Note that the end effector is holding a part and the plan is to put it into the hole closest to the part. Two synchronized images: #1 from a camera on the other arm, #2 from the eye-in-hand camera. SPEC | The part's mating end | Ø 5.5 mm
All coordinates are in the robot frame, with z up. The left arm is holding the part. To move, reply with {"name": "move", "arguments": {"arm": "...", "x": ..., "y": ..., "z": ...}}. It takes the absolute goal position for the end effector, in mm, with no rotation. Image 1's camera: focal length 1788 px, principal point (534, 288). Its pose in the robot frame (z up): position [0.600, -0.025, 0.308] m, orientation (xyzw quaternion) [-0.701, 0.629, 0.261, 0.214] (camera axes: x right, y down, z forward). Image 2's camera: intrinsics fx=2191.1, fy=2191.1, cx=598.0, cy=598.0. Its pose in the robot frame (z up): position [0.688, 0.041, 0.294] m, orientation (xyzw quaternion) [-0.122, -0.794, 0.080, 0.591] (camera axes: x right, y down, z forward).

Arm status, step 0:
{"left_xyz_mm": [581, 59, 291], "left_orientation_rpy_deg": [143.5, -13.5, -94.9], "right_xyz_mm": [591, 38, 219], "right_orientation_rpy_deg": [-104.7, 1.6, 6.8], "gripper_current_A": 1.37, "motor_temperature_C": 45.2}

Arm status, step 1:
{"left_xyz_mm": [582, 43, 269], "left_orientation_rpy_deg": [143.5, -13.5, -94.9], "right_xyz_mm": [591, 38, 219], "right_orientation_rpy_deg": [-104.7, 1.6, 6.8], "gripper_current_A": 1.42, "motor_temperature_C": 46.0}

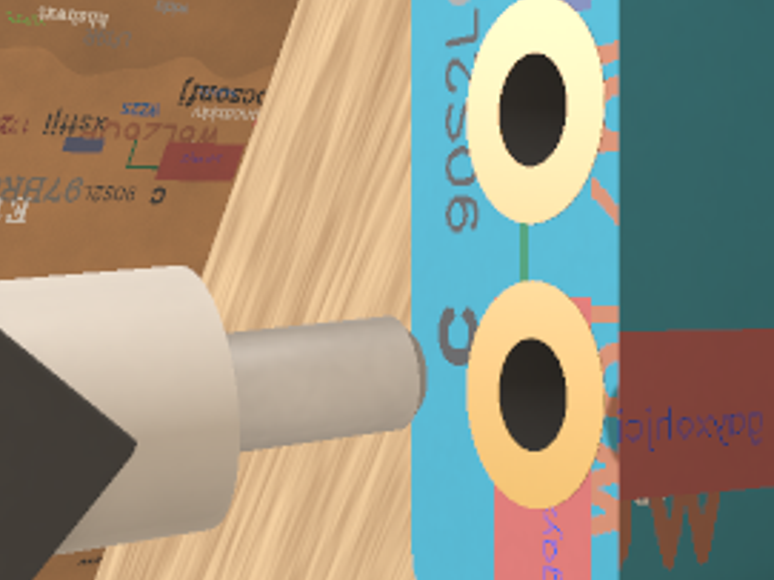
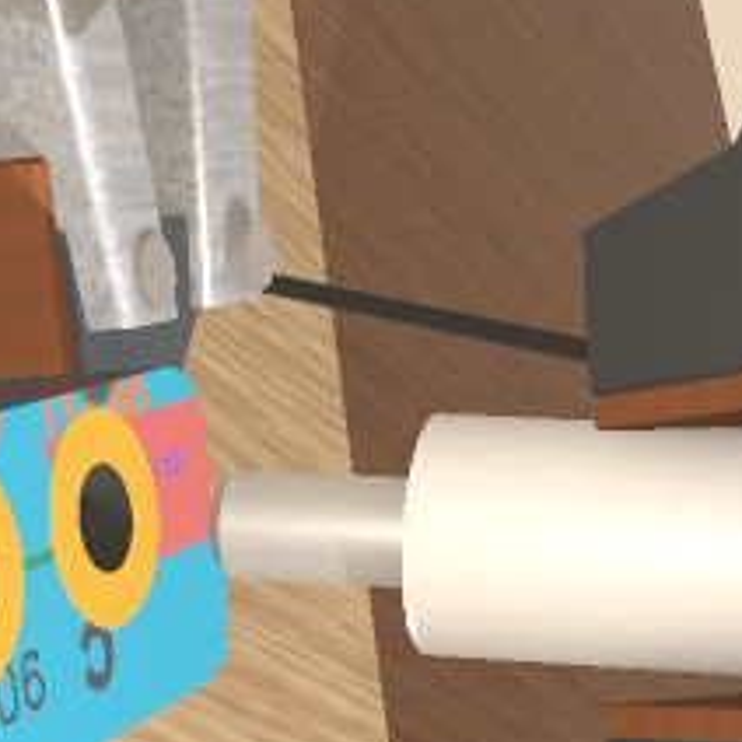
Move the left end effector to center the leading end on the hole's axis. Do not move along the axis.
{"name": "move", "arguments": {"arm": "left", "x": 581, "y": 43, "z": 269}}
